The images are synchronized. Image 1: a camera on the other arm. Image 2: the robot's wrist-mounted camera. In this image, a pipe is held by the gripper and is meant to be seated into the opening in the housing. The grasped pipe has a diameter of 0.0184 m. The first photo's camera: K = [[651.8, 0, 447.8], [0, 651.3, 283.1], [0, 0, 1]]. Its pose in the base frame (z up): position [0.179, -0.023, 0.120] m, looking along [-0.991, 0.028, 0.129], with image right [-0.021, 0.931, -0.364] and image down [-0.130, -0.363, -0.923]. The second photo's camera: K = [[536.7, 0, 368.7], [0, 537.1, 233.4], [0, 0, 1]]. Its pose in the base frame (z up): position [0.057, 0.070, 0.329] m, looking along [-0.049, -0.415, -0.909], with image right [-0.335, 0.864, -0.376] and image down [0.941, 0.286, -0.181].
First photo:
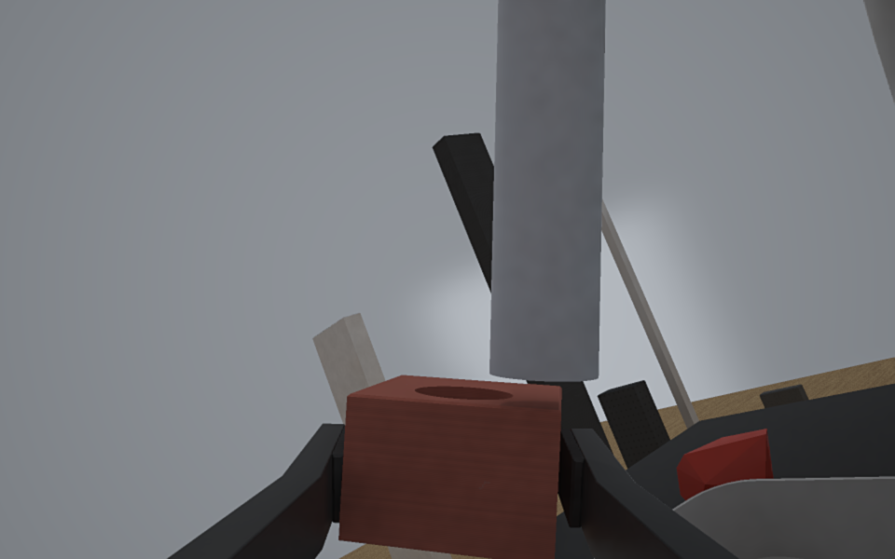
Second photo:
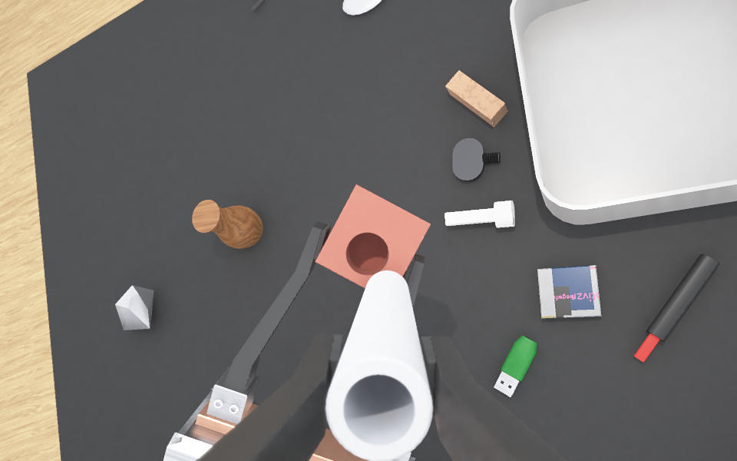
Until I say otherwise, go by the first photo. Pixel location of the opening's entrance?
(463, 392)

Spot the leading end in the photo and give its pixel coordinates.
(543, 374)

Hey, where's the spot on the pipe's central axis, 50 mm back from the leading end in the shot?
(549, 84)

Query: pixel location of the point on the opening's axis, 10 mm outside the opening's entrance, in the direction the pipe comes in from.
(466, 339)

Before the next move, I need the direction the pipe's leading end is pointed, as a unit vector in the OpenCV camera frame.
[-0.03, 1.00, -0.03]

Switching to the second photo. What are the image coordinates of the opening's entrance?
(367, 253)

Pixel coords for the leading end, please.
(387, 292)

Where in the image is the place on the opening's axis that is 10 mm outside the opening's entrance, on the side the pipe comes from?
(366, 255)

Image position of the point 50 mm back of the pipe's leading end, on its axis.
(385, 314)

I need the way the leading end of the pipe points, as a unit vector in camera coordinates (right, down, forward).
[0.04, -0.04, 1.00]

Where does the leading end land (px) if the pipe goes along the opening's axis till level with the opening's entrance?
(386, 290)

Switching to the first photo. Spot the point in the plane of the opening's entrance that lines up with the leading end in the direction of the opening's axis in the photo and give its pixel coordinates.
(541, 405)

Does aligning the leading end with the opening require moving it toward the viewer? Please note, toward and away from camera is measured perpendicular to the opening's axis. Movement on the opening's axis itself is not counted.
No

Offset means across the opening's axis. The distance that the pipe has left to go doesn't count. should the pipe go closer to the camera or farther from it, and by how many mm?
farther from the camera, 11.3 mm

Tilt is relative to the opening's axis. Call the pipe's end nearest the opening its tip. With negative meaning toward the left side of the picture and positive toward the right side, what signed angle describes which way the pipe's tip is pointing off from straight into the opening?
+2°

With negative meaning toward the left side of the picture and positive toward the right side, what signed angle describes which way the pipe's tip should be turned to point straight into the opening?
-2°

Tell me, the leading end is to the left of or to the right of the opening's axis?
Right

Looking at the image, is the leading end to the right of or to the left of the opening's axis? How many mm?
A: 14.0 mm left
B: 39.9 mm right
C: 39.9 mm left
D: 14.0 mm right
D

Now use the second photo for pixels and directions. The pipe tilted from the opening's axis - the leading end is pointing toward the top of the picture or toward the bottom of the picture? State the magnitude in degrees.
0°

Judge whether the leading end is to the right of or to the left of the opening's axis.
Right

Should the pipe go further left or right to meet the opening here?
left
